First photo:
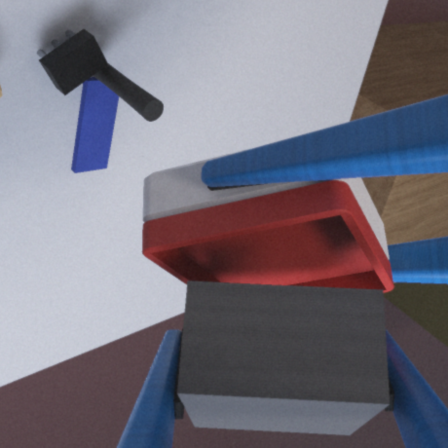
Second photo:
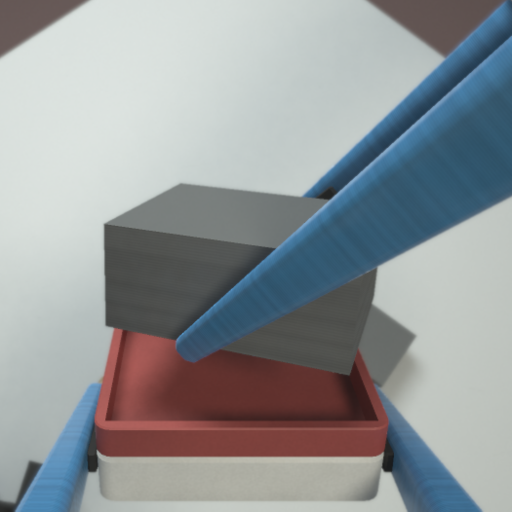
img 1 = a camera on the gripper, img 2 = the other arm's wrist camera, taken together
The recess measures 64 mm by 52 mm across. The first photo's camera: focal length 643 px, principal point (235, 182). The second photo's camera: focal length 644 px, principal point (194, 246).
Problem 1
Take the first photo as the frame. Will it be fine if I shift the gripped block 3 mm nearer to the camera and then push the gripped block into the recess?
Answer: Not yet. That move goes the wrong way. Tilt the gripped block's rear end 6 degrees to the right, pivoting on its leading end. Roll it 21 degrees anticlockwise, as seen from its rear end. Move the gripped block 3 mm further from the camera. Then push it straight in.
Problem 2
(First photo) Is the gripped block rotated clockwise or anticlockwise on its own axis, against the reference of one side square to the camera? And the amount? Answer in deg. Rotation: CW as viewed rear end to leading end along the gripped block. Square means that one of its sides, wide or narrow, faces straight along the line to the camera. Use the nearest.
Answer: 3 degrees clockwise
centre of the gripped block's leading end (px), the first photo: (278, 318)
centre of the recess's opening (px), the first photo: (279, 273)
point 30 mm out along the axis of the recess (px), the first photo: (288, 377)
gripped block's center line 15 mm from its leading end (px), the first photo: (277, 373)
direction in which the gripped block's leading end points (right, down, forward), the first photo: [0.05, -0.89, 0.46]
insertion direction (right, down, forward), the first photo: [-0.05, -0.88, 0.47]
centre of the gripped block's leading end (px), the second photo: (248, 310)
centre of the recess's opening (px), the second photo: (235, 358)
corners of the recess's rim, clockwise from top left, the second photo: (126, 310), (334, 310), (378, 421), (104, 421)
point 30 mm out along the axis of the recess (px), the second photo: (238, 257)
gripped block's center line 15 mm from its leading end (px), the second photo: (251, 257)
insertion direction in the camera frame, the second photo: [0.00, 0.91, 0.41]
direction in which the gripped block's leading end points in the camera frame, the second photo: [-0.03, 0.95, 0.32]
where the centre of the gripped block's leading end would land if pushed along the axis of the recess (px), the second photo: (246, 356)
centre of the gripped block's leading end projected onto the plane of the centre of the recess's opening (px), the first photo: (274, 270)
